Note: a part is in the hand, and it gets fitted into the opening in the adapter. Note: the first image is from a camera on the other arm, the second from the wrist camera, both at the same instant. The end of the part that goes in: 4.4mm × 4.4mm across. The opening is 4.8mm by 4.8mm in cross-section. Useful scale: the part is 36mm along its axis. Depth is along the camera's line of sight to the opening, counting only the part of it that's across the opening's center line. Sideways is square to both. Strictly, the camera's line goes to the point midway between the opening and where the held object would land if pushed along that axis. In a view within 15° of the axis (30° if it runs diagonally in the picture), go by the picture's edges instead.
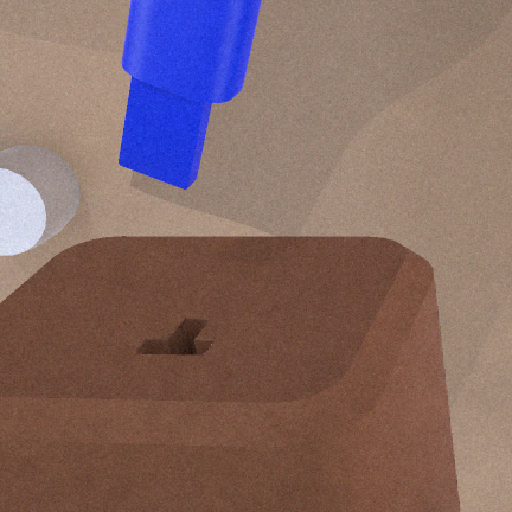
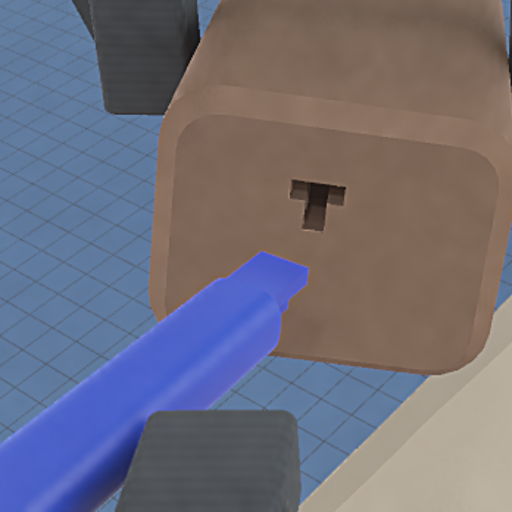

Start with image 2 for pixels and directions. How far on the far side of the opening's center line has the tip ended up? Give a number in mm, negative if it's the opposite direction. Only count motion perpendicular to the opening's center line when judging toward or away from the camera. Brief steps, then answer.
Image 2: tip at (283,282), opening at (315,207)
Image 1: tip at (167,164), opening at (183,335)
Let g be the gap along the axis, d the offset away from image 2's camera, and s the offset to the right in image 2
s ≈ -1.4 mm
In image 2 it looks 6.4 mm out along the axis: 0.48 g + 0.88 d + 0.01 s = 6.4
In image 1 it looks 10.6 mm out along the axis: 0.89 g + 0.38 d + 0.25 s = 10.6
Solving: g = 12.0 mm, d = 0.8 mm
So: 0.8
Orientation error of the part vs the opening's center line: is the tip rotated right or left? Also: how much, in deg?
23 degrees right
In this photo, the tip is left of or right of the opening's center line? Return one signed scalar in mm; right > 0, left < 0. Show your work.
Tip at (283,282), opening at (315,207)
Gap along the axis ≈ 12.0 mm
Pushed straight in, it lands at (299,211)
Its miss has a component of 15.3 px left
Scale that way ≈ 11.27 px/mm
Offset = 15.3 / 11.27 = 1.4 mm
So: -1.4
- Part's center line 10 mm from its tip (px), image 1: (194,14)
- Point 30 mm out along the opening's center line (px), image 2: (274,415)
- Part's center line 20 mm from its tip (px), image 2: (136,404)
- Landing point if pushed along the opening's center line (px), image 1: (206,331)
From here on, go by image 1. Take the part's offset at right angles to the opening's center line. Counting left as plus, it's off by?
-1.5 mm
